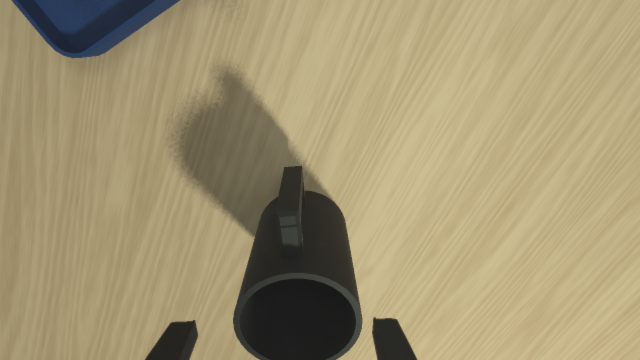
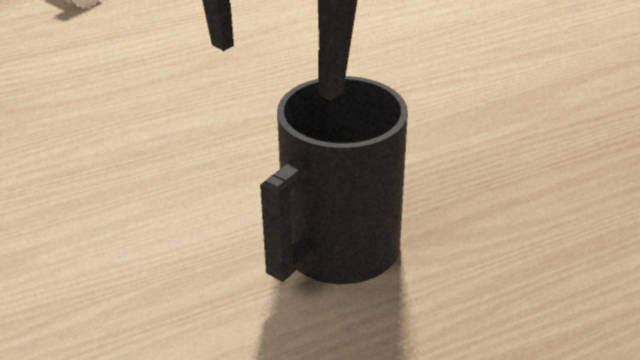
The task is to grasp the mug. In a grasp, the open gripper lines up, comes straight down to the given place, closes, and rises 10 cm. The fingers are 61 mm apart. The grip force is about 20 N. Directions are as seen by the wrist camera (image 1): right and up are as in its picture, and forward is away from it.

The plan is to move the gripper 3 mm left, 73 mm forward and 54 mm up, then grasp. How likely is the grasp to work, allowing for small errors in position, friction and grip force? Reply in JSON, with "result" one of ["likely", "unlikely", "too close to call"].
{"result": "unlikely"}
